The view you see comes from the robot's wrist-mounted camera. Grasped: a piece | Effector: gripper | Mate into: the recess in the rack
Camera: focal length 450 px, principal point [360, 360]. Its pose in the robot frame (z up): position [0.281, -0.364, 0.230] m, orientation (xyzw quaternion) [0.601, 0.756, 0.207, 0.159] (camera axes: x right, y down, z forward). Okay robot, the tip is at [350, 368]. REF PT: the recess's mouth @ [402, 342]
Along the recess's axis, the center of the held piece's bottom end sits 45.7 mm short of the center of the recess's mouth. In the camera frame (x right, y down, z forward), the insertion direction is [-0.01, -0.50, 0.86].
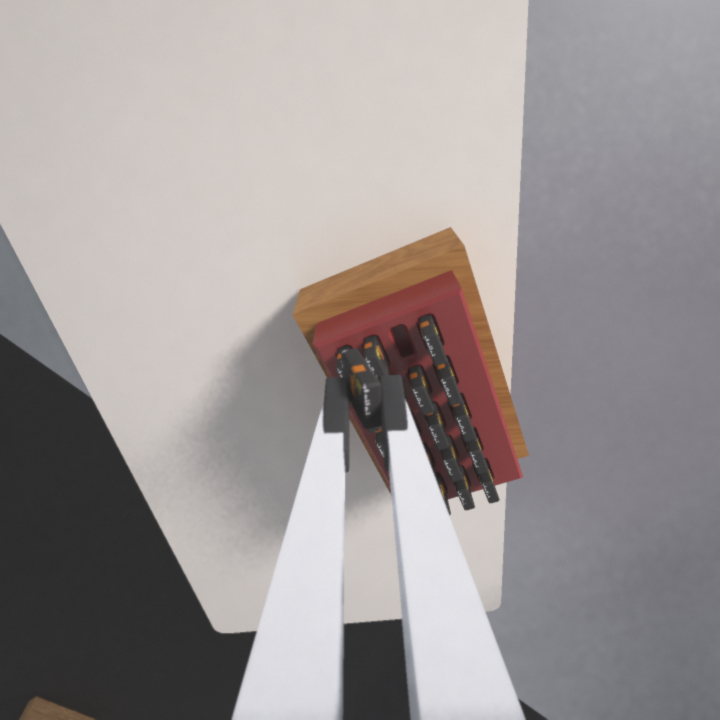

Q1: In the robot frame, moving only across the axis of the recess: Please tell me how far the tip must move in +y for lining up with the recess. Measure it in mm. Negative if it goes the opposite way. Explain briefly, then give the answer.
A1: Move right ≈ 20.7 mm, along [-0.33, 0.94, 0.00]
Move away from the camera ≈ 17.0 mm, along [0.94, 0.33, 0.00]
y: 20.7 × 0.94 + 17.0 × 0.33 = 25.1 mm
=> 25.1
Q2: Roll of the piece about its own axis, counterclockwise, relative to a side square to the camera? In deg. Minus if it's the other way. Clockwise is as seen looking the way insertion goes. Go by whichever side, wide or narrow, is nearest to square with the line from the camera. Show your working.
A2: Across its tip, its midline runs from [343, 369] to [356, 367]
Square to the camera, that would run from [344, 372] to [355, 365]
So it's rolled about 23° clockwise
=> -23
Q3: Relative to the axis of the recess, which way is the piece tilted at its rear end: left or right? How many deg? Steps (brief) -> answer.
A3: Tip at [350, 368]
20 mm back along its center line: [367, 398]
If it were straight, that would be at [349, 404]
The difference has a component of 18.3 px right
At about 3.4 px/mm, that's 18.3 / 3.4 = 5.4 mm
Its rear end leans asin(5.4 / 20) = 16° that way, so its tip points left
=> right, 16 degrees
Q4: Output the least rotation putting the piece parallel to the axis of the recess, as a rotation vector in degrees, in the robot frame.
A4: [14, 8, 0]
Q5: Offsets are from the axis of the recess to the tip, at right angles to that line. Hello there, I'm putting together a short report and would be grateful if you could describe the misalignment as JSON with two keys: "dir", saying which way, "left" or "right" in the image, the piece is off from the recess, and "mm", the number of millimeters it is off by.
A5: {"dir": "left", "mm": 20.7}
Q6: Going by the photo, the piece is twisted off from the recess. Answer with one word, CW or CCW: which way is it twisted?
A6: CW
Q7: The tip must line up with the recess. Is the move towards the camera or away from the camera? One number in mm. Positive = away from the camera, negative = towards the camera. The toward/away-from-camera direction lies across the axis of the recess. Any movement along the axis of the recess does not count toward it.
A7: 17.0
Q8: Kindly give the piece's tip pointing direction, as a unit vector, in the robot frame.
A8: [0.14, -0.24, -0.96]
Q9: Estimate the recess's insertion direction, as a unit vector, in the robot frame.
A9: [0.00, 0.00, -1.00]
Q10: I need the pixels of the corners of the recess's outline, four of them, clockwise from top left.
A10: [389, 330], [403, 325], [415, 354], [401, 359]
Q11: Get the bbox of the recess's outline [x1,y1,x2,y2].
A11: [389, 325, 415, 359]
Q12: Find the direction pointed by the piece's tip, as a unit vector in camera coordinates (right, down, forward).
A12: [-0.27, -0.42, 0.87]
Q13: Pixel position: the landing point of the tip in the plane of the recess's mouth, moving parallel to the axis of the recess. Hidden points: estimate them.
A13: [351, 312]
